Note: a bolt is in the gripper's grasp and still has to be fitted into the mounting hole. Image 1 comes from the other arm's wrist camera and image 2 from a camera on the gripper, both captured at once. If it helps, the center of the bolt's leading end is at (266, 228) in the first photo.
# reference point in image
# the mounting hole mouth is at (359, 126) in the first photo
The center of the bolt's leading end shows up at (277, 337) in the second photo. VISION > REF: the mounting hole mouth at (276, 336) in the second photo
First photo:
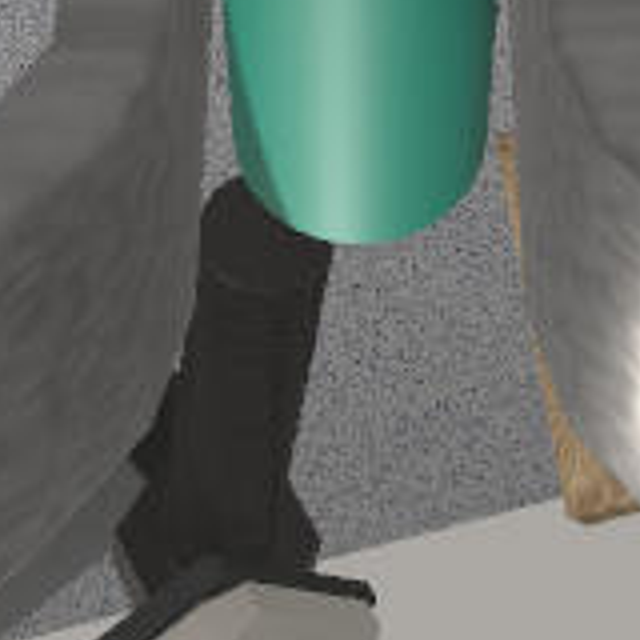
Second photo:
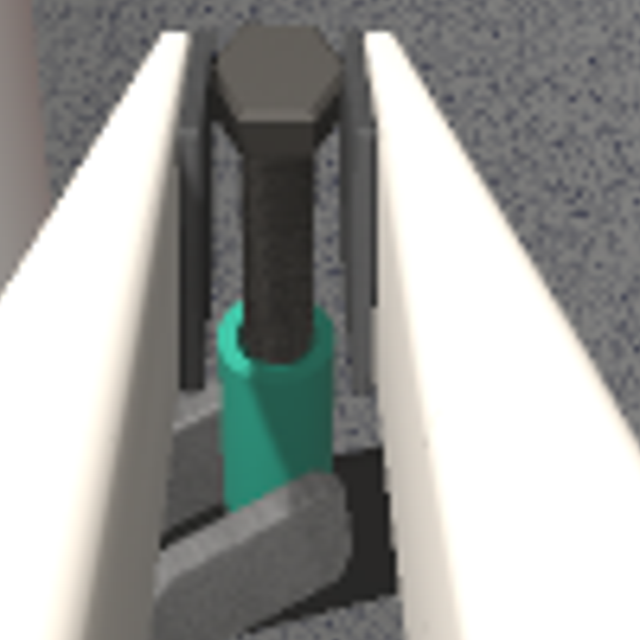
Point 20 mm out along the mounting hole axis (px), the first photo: (359, 336)
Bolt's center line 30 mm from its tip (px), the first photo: (219, 526)
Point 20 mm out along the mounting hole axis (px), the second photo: (274, 178)
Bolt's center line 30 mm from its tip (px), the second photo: (278, 116)
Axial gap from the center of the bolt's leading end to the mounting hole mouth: 5 mm
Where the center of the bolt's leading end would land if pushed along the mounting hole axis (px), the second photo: (278, 375)
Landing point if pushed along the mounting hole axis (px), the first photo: (262, 170)
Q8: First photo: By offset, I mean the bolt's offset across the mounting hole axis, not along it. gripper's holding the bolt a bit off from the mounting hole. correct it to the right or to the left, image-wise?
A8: to the right
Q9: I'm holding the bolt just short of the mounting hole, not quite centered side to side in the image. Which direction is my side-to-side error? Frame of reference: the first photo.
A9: Leftward.
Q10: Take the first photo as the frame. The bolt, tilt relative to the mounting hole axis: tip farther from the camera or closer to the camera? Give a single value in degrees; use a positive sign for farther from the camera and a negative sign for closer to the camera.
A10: +2.7
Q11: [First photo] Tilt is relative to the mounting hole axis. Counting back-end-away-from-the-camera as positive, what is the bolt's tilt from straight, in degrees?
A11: -2.7 degrees
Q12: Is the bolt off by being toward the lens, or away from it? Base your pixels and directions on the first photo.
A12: Toward the lens, 2 mm.
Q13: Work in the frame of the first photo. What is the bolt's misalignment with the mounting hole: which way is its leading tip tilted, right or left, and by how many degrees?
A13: Right, 6.4 degrees
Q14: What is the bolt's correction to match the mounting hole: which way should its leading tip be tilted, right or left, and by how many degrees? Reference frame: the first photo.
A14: Left, 6.4 degrees
